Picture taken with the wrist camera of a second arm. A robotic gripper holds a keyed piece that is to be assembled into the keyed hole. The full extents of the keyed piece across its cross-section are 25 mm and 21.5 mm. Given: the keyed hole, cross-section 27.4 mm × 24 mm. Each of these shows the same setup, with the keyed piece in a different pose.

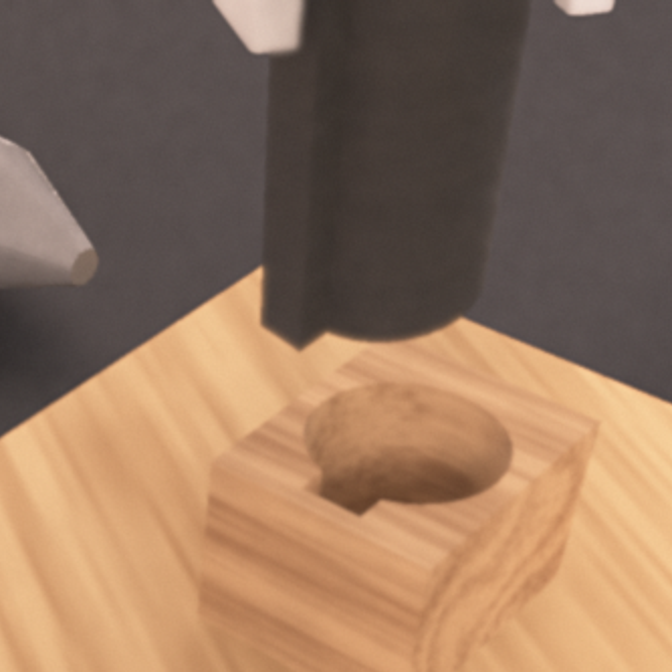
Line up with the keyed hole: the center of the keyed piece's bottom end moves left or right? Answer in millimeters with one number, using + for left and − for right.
-6.1
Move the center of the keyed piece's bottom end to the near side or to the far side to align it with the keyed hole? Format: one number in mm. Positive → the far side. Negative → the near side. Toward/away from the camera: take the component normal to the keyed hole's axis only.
+7.2

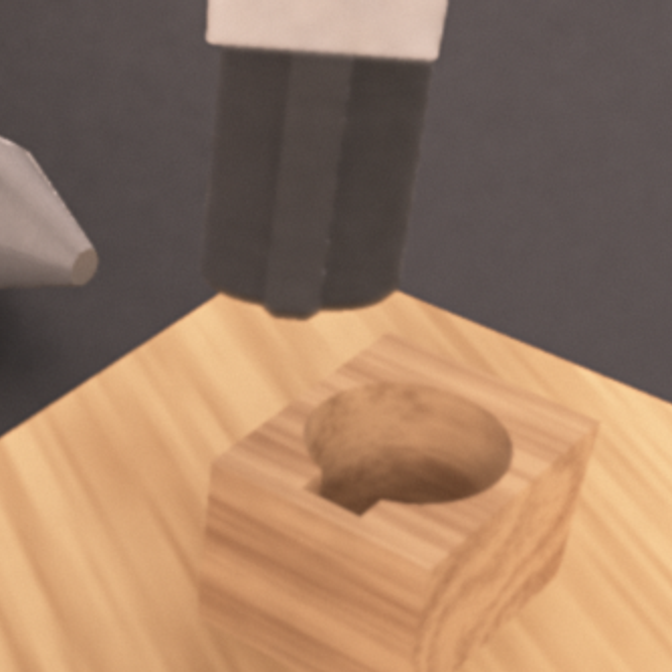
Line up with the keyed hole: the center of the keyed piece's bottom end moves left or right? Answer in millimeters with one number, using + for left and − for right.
-14.6

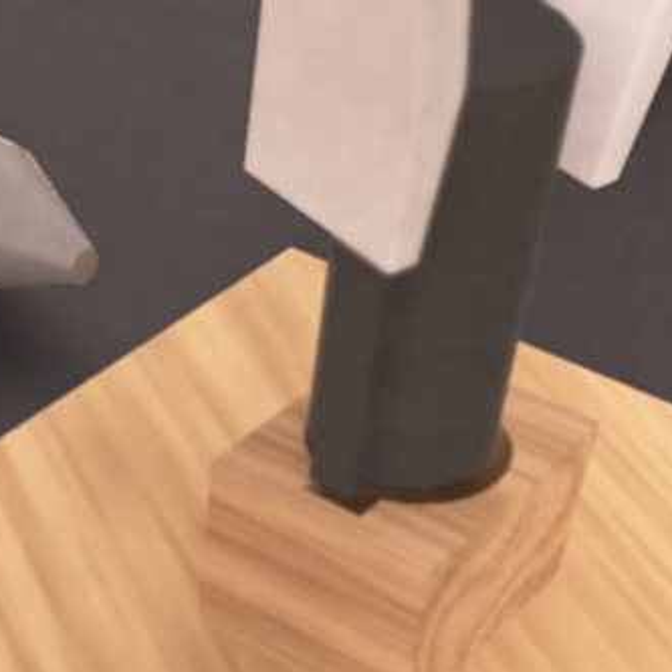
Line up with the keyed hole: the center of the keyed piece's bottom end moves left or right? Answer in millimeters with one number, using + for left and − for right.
-1.0

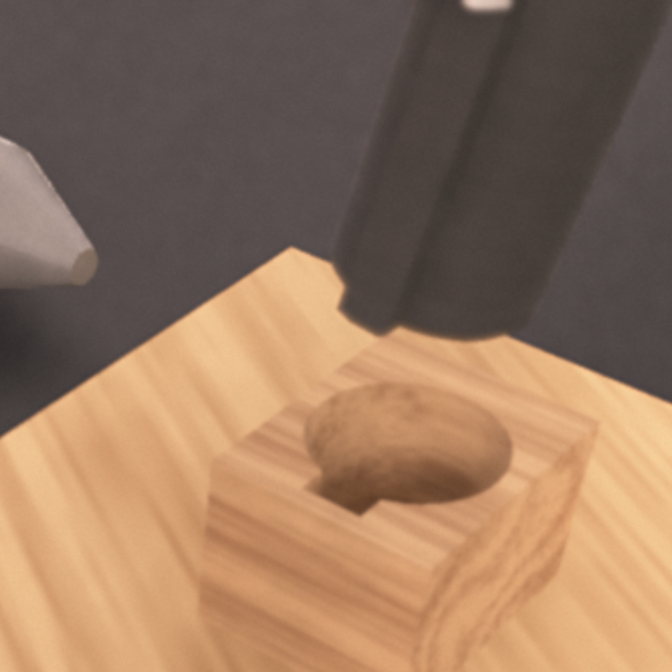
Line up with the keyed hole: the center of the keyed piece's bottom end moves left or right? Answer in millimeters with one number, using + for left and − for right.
-0.7
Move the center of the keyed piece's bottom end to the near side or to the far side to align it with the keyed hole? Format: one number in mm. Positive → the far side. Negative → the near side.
+11.2

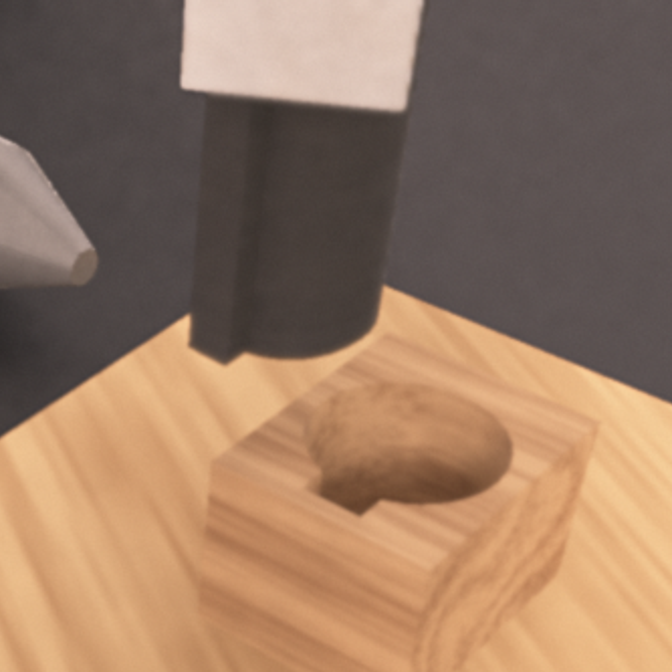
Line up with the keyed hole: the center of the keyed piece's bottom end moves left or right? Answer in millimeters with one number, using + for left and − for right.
-16.2
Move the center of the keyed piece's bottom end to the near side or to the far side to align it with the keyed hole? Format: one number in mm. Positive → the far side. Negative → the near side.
-7.3

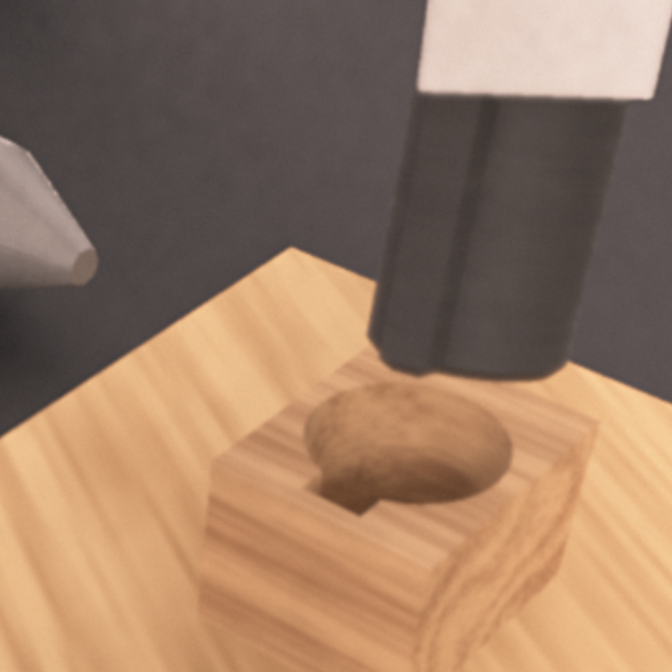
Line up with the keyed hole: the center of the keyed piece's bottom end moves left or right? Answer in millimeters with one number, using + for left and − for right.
+4.2
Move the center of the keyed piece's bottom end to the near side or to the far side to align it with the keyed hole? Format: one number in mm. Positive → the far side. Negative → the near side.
+2.1
